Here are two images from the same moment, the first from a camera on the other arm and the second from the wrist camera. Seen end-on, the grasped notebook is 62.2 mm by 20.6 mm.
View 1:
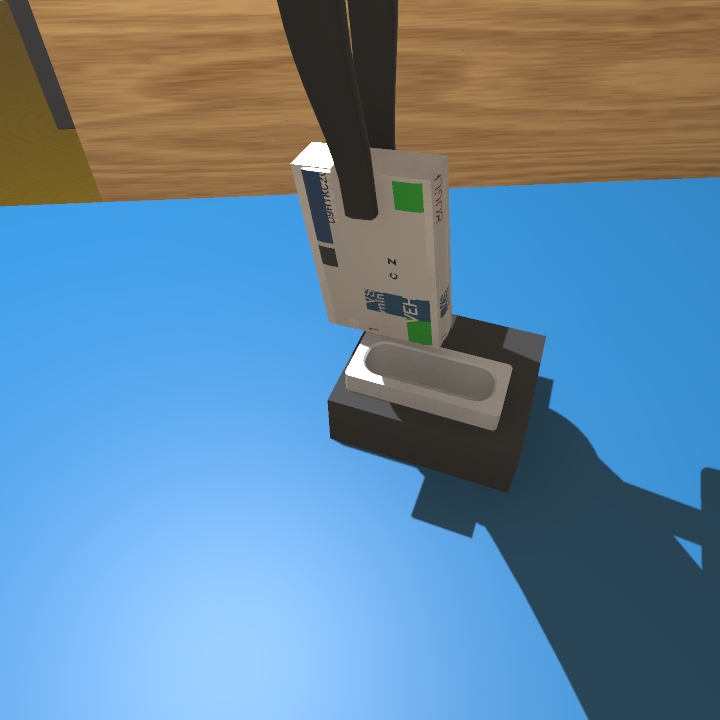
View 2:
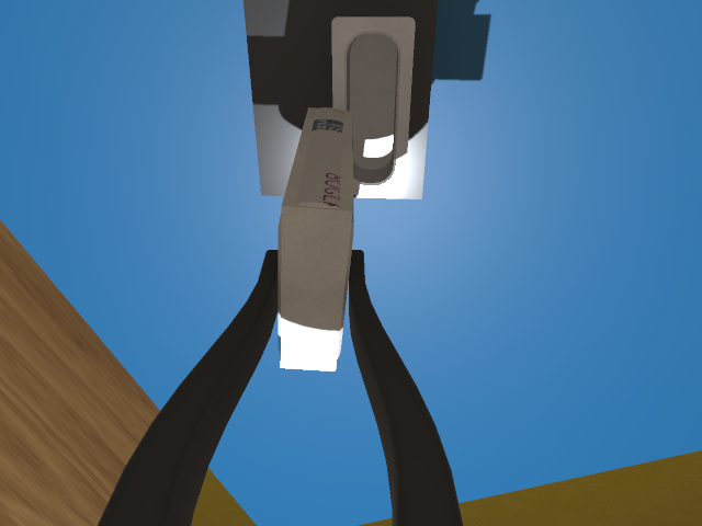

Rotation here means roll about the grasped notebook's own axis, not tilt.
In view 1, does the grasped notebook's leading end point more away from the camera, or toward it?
away
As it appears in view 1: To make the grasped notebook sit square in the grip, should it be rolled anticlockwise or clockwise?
anticlockwise
